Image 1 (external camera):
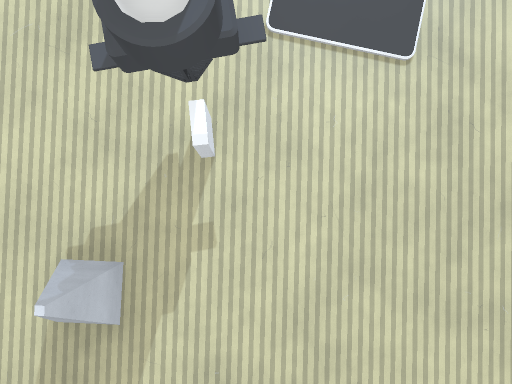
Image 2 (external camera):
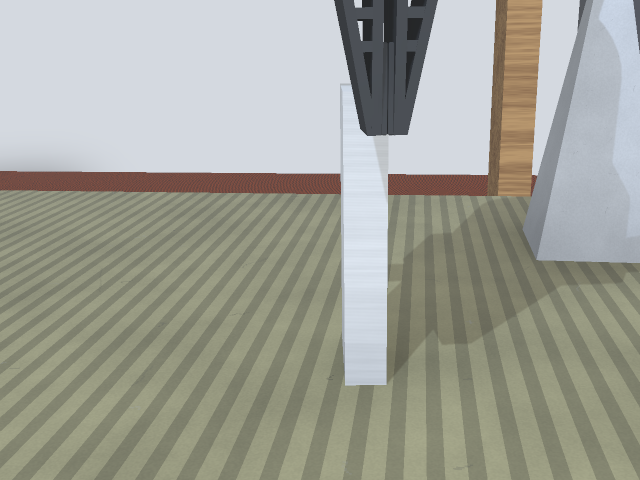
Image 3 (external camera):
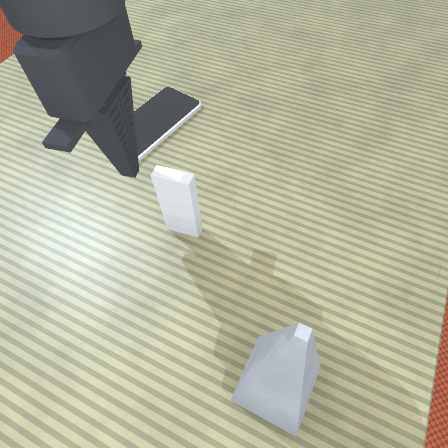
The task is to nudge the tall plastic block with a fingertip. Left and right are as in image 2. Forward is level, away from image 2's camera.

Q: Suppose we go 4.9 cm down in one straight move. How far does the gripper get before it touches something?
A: All the way
